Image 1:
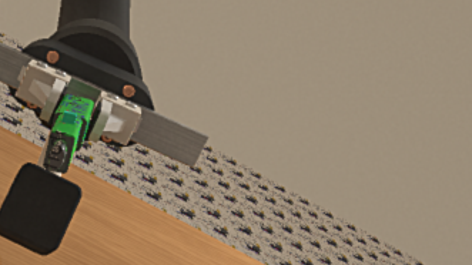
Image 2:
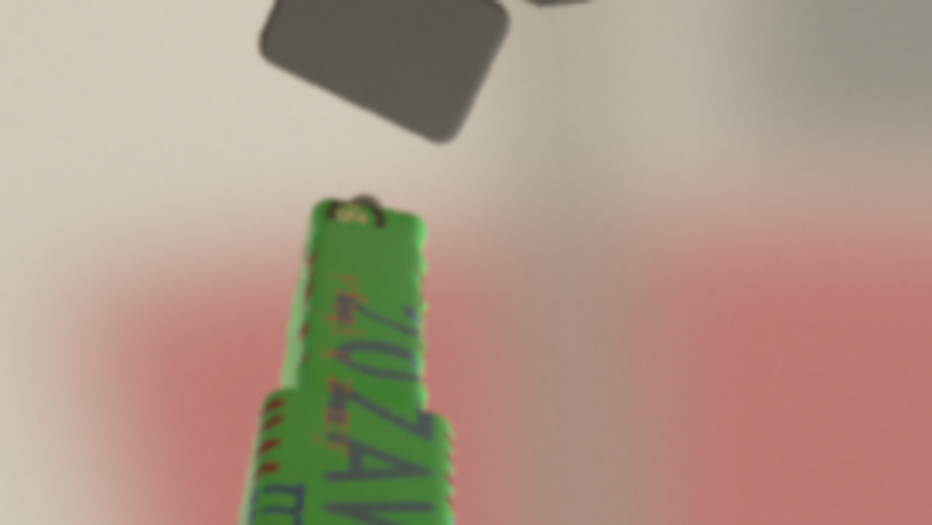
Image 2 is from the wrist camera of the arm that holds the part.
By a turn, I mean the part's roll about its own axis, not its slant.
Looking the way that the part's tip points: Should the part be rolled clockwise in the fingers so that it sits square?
No
